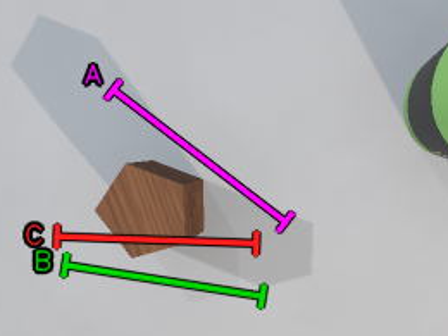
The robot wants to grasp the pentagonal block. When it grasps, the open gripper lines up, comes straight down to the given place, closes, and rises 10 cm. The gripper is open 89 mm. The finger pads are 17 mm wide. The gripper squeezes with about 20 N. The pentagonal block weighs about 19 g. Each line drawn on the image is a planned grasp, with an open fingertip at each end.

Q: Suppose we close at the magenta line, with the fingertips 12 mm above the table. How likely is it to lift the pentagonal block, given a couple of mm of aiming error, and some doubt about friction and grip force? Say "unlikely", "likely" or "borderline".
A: unlikely
